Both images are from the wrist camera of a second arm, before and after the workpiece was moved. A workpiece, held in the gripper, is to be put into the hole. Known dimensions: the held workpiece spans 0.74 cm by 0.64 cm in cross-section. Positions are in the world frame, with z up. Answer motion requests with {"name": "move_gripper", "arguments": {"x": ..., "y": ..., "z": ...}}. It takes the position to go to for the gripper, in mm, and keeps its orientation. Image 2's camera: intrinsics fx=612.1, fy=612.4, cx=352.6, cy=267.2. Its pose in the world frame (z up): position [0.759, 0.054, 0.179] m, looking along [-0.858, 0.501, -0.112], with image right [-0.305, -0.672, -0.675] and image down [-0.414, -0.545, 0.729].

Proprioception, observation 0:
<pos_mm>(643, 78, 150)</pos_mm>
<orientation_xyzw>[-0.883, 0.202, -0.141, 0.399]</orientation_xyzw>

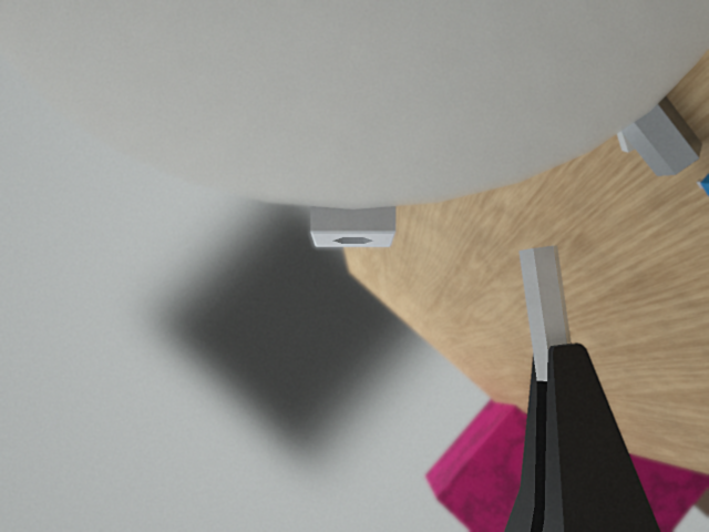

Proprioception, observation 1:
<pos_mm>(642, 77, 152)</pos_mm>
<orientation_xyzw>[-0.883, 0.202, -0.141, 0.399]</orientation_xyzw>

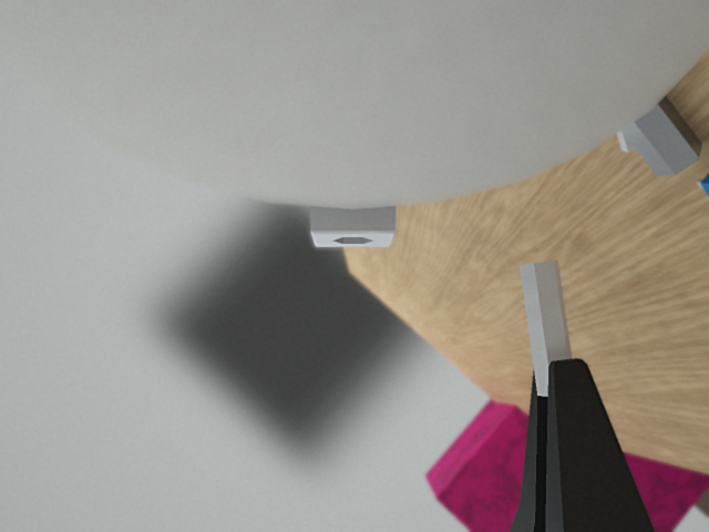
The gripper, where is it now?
(642, 77, 152)
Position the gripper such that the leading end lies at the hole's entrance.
{"name": "move_gripper", "arguments": {"x": 653, "y": 104, "z": 172}}
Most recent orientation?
[-0.883, 0.202, -0.141, 0.399]
